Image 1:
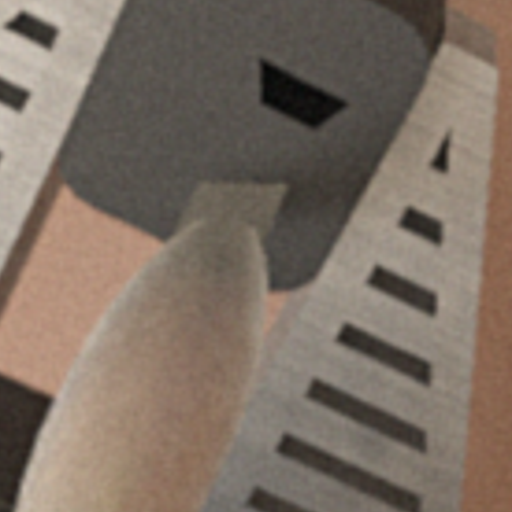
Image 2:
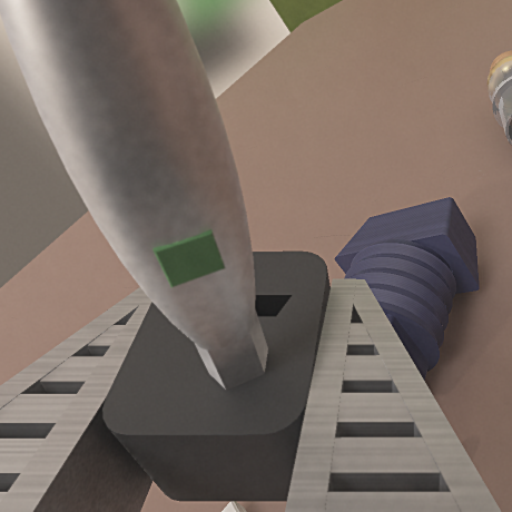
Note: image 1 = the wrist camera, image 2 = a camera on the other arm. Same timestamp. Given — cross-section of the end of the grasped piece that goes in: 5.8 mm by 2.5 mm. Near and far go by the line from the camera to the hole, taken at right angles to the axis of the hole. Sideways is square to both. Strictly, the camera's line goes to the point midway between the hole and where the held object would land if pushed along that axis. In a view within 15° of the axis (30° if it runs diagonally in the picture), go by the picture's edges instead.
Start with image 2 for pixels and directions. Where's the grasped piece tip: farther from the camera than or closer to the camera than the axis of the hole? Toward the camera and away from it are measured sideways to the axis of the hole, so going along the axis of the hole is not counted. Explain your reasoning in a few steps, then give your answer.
Image 2: tip at [242, 372], hole at [260, 305]
Image 1: tip at [245, 199], hole at [296, 99]
Let g be the gap along the axis, d the offset away from image 2's camera, and s the offset to the right in image 2
s ≈ -3.8 mm
In image 2 it looks -5.4 mm out along the axis: 0.64 g + 0.76 d + 0.04 s = -5.4
In image 1 it looks 7.4 mm out along the axis: 0.4 g - 0.83 d - 0.39 s = 7.4
Solving: g = 0.2 mm, d = -7.0 mm
Answer: Closer
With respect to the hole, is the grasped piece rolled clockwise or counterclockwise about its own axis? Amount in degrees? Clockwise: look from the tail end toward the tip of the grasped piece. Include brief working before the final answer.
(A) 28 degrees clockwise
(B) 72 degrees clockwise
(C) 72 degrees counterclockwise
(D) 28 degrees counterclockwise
Across its tip, its midline runs from [213, 385] to [271, 359]
Matched to the hole, that would run from [213, 372] to [271, 372]
So it's rolled about 28° counterclockwise
Answer: D
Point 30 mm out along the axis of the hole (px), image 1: [194, 328]
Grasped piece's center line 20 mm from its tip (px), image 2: [180, 220]
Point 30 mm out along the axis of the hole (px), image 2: [177, 40]
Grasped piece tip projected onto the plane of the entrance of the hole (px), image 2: [243, 373]
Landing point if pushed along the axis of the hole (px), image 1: [246, 198]
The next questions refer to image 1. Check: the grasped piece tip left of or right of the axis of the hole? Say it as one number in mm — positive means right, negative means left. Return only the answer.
-0.3
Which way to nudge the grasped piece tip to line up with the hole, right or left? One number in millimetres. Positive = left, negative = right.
-0.3
